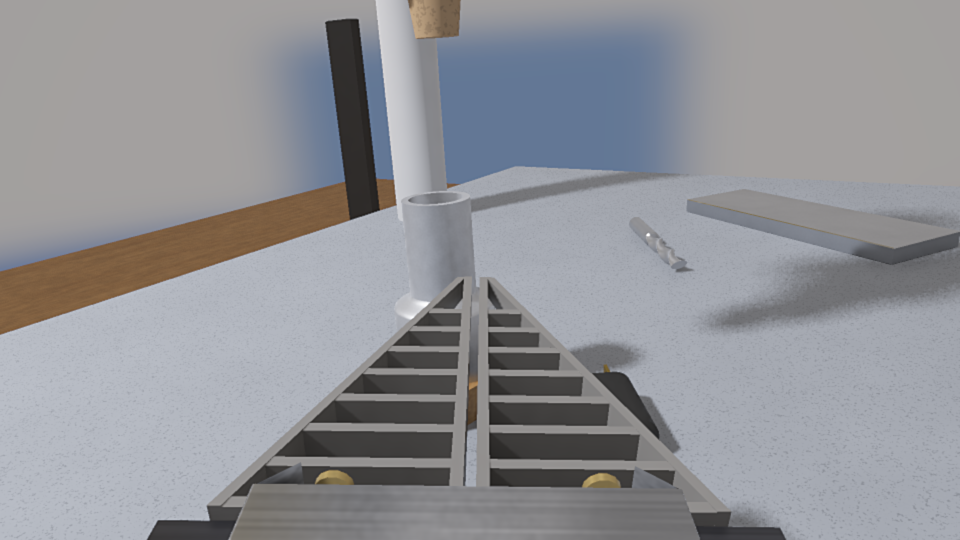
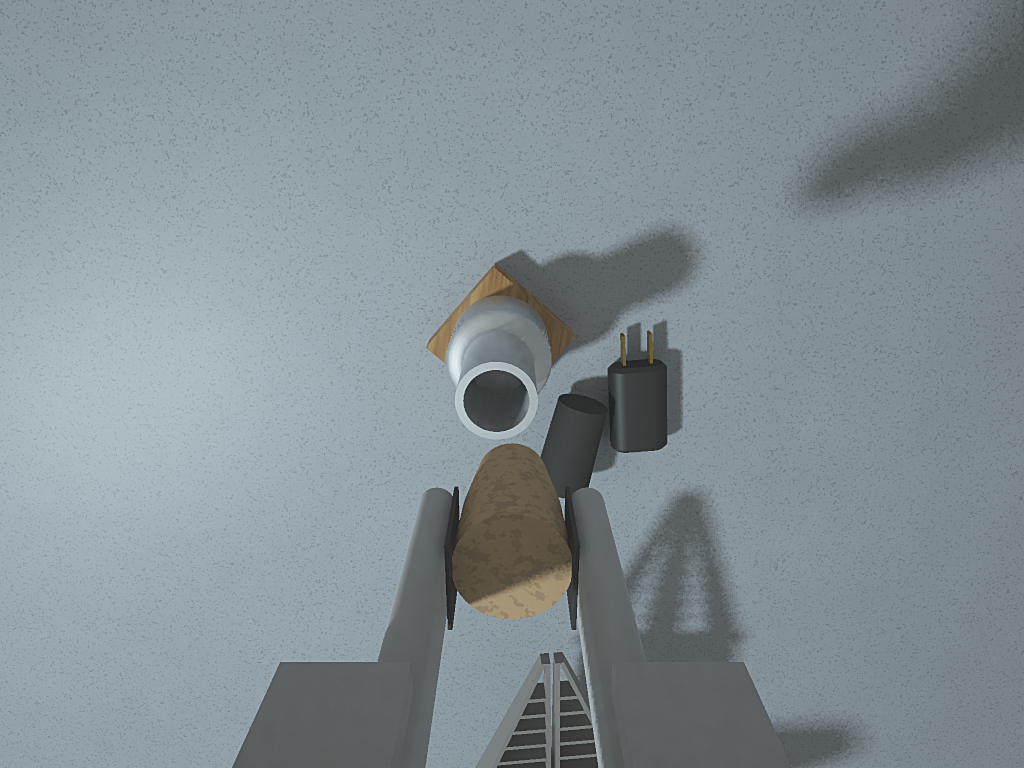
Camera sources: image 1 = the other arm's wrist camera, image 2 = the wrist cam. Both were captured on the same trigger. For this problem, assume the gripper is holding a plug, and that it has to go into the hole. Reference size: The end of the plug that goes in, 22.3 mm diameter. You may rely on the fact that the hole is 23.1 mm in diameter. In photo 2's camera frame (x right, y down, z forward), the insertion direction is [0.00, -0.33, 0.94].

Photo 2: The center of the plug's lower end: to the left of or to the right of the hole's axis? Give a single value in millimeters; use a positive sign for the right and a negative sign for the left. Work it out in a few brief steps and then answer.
Tip at (512, 474), hole at (496, 401)
Gap along the axis ≈ 63.5 mm
Pushed straight in, it lands at (512, 389)
Its miss has a component of 15.2 px to the right
Scale that way ≈ 2.88 px/mm
Offset = 15.2 / 2.88 = 5.3 mm
=> 5.3

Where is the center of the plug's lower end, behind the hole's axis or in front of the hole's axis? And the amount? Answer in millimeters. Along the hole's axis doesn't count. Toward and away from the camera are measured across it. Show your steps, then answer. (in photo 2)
Photo 2: tip at (512, 474), hole at (496, 401)
Photo 1: tip at (437, 37), hole at (435, 198)
Let g be the gap along the axis, d the offset away from photo 2's camera, and s the offset to the right in photo 2
s ≈ 5.3 mm
In photo 2 it looks 18.1 mm out along the axis: 0.35 g + 0.93 d - 0.03 s = 18.1
In photo 1 it looks 62.9 mm out along the axis: 0.98 g - 0.2 d - 0.03 s = 62.9
Solving: g = 63.5 mm, d = -4.3 mm
=> In front, 4.3 mm

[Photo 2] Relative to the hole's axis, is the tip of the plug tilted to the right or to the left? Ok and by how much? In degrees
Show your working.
Tip at (512, 474)
30 mm back along its center line: (512, 539)
If it were straight, that would be at (512, 541)
The difference has a component of 0.1 px to the left
At about 4.82 px/mm, that's 0.1 / 4.82 = 0.0 mm
Its back end leans asin(0.0 / 30) = 0° that way
=> 0°

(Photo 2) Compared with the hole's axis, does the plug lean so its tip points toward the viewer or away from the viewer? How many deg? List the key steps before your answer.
Tip at (512, 474)
30 mm back along its center line: (512, 539)
If it were straight, that would be at (512, 541)
The difference has a component of 1.5 px toward the viewer
At about 4.16 px/mm, that's 1.5 / 4.16 = 0.4 mm
Its back end leans asin(0.4 / 30) = 1° that way, so its tip points away from the viewer
=> Away, 1°
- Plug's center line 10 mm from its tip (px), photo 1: (435, 10)
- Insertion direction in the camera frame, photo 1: [0.06, 0.95, 0.31]
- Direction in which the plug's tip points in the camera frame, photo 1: [0.06, 0.95, 0.30]
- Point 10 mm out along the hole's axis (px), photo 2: (495, 412)
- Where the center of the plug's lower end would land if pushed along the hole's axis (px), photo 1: (449, 195)

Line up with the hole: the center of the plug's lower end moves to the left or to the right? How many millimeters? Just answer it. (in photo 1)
Left, 5.9 mm
